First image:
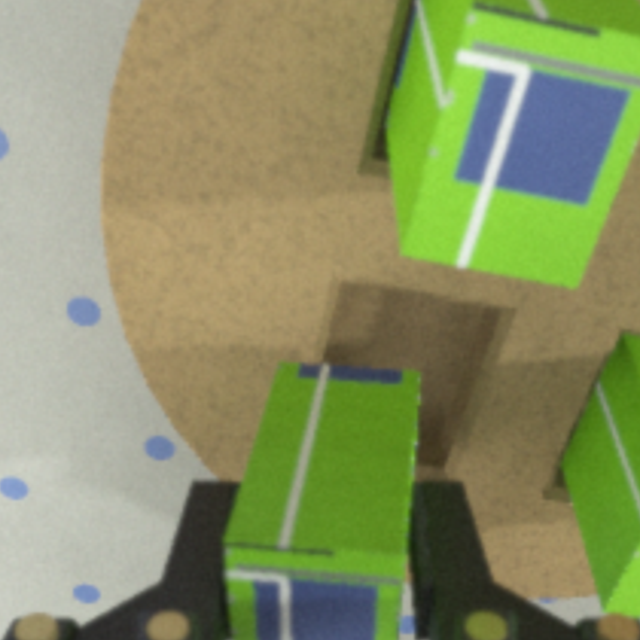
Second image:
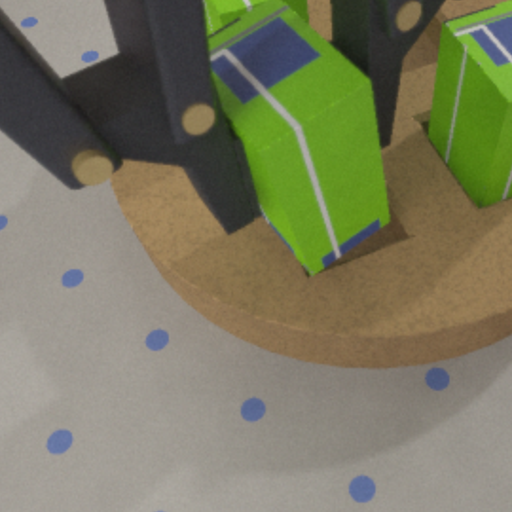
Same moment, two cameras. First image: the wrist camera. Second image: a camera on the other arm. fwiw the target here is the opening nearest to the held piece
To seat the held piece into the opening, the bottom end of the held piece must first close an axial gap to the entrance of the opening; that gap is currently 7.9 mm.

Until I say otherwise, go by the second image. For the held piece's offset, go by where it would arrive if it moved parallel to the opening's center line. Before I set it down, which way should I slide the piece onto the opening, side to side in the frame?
Right
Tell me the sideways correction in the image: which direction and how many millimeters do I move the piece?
Right, 4.4 mm
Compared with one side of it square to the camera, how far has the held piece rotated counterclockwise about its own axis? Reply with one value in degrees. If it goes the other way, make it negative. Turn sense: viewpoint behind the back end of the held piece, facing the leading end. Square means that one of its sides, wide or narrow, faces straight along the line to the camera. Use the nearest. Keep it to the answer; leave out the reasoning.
19
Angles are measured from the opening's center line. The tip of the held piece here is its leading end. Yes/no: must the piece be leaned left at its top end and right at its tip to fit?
no
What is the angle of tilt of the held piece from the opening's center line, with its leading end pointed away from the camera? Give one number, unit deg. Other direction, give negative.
3
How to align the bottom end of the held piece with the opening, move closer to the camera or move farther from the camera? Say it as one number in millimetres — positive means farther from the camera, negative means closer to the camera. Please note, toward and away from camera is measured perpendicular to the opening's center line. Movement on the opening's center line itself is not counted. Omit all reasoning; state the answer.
7.8
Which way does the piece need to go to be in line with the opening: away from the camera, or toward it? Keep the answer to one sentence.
It needs to go away from the camera.
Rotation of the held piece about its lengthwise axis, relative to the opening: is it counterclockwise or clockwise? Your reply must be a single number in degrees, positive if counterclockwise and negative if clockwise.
12
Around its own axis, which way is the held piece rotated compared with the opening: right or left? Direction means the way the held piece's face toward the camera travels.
Right
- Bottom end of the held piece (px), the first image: (348, 441)
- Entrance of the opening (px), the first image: (397, 387)
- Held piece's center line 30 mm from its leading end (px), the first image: (322, 578)
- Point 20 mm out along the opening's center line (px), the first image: (404, 469)
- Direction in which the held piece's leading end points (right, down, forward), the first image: [0.13, -0.62, 0.78]
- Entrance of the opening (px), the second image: (334, 201)
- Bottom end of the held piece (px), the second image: (315, 208)
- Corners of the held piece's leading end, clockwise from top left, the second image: (245, 195), (318, 146), (390, 221), (312, 276)
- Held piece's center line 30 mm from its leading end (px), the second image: (282, 109)
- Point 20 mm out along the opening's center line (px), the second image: (329, 140)
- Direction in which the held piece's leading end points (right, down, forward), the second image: [0.12, 0.42, 0.90]
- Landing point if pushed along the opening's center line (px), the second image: (318, 229)
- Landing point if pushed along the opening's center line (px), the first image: (347, 411)
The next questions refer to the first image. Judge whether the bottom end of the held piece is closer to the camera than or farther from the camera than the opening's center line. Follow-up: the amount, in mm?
Farther, 4.0 mm
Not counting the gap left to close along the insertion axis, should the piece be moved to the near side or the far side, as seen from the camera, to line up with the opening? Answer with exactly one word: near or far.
near
